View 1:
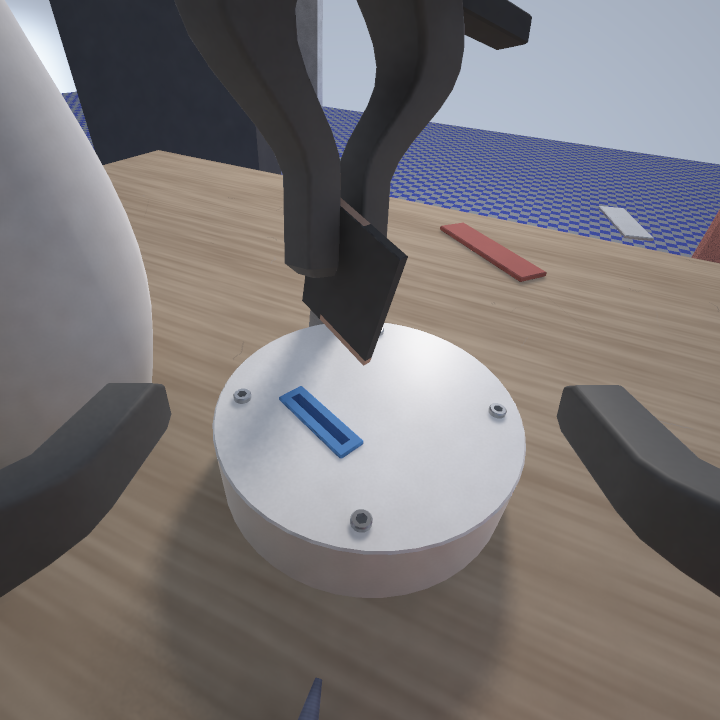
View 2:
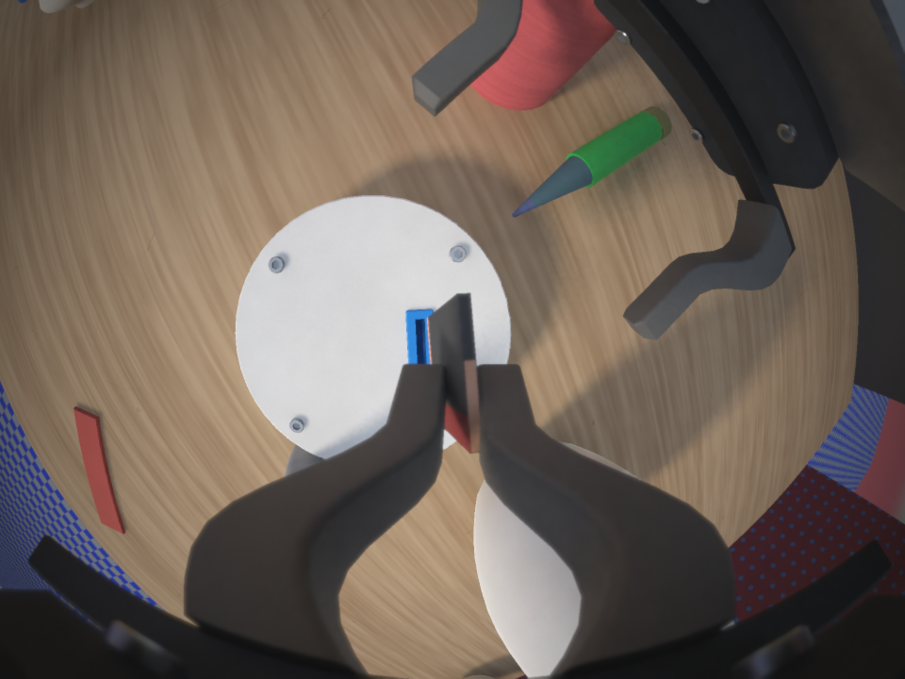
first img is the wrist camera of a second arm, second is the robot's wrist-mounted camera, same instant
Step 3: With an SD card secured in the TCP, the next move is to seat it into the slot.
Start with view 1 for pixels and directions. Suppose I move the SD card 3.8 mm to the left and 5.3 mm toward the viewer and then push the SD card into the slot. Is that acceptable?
No. That move goes the wrong way. Tilt the SD card's tail end 7 deg to the left and 14 deg away from the viewer, pivoting on its leading end. Shift the SD card 3.8 mm to the left and 5.3 mm away from the viewer. Then slide it straight in.
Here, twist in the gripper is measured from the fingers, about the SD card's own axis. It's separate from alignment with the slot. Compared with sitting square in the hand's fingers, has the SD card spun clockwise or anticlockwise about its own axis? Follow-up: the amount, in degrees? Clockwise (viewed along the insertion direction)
5 deg anticlockwise
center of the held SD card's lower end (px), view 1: (334, 330)
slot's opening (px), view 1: (319, 417)
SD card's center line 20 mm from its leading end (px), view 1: (349, 268)
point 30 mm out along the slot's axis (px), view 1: (319, 338)
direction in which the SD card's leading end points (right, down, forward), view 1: [-0.19, 0.59, 0.78]
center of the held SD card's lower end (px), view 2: (435, 368)
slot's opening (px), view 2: (421, 355)
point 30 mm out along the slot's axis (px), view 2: (431, 386)
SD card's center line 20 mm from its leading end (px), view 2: (453, 371)
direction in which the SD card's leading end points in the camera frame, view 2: [-0.23, 0.04, 0.97]
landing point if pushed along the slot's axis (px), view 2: (422, 336)
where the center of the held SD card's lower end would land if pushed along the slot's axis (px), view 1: (331, 430)
